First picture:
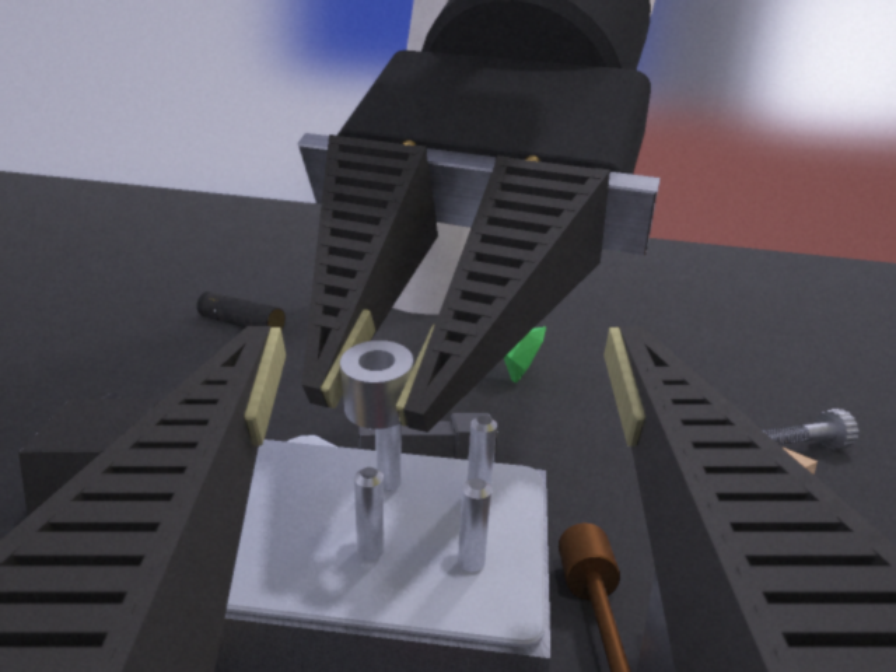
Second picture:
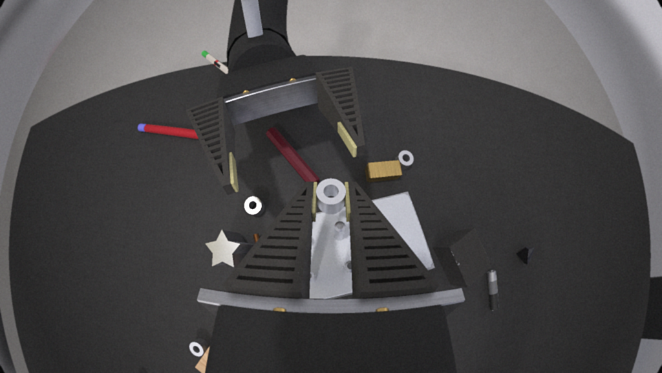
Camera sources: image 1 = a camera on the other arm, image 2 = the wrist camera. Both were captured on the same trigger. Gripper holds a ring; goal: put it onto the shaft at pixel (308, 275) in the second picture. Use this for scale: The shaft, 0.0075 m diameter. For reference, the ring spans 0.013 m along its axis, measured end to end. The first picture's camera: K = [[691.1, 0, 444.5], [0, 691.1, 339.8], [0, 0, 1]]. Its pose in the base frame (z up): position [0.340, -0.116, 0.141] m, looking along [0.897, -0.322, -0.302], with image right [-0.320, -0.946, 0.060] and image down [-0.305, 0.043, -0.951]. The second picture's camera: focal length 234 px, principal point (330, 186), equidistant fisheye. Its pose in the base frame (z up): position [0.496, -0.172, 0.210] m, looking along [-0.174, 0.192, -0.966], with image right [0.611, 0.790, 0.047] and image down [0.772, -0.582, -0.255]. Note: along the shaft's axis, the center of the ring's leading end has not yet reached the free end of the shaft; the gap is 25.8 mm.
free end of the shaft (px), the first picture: (484, 420)
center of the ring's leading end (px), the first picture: (379, 407)
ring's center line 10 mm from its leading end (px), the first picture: (377, 371)
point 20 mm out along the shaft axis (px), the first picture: (489, 359)
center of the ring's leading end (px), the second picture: (330, 202)
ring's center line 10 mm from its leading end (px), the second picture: (331, 193)
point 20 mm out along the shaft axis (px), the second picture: (304, 273)
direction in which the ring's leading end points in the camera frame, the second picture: [0.00, 0.51, 0.86]
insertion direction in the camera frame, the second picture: [0.00, 0.44, 0.90]
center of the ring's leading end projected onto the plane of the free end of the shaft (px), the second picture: (330, 216)
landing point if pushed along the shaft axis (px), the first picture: (380, 495)
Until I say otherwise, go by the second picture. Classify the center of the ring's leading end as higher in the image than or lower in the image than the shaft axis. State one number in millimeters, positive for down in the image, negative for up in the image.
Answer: -40
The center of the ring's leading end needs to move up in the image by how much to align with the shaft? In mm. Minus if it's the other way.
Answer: -40
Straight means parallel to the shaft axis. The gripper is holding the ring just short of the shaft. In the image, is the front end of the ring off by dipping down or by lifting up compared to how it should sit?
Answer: down
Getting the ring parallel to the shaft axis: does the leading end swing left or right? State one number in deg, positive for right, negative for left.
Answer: 0.1
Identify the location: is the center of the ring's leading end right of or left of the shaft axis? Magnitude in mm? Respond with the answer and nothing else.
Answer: right, 14 mm
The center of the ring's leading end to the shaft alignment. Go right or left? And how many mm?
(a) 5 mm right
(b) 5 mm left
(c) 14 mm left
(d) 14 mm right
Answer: c
